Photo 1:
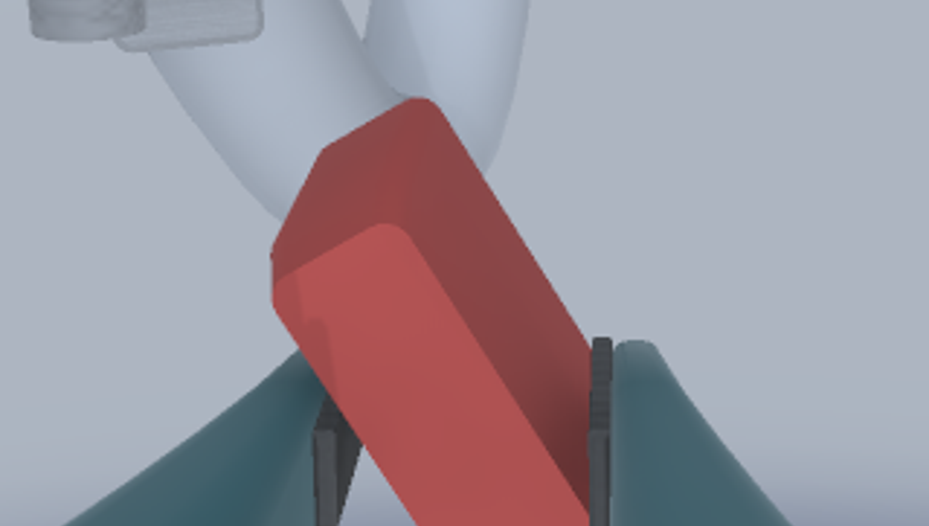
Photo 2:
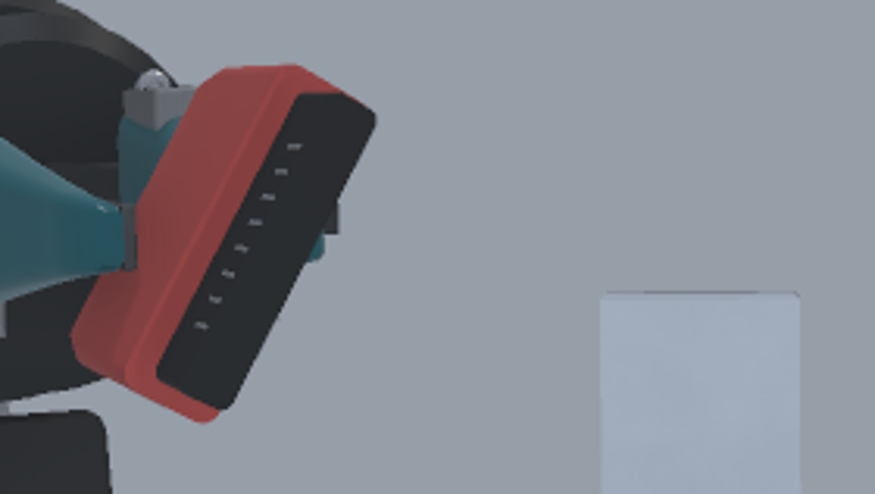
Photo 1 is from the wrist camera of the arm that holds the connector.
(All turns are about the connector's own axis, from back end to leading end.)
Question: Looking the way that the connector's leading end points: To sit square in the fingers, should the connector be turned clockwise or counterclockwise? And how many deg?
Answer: Clockwise, 30 degrees

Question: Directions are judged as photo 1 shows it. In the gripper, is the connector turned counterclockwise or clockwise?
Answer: Counterclockwise

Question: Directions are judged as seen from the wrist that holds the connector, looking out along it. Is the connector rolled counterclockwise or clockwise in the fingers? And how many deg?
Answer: Counterclockwise, 30 degrees

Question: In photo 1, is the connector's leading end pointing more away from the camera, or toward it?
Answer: Away

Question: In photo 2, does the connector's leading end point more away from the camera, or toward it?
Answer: Toward

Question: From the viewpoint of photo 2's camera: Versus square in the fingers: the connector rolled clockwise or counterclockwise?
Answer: Clockwise
